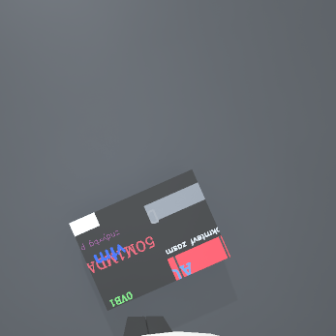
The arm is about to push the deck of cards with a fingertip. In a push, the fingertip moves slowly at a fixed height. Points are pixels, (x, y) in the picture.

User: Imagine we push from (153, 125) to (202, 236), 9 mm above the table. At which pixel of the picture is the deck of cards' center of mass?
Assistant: (148, 238)

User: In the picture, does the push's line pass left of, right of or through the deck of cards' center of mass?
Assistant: Right of it

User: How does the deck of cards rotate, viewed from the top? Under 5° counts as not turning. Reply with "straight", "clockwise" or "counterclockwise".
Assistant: clockwise
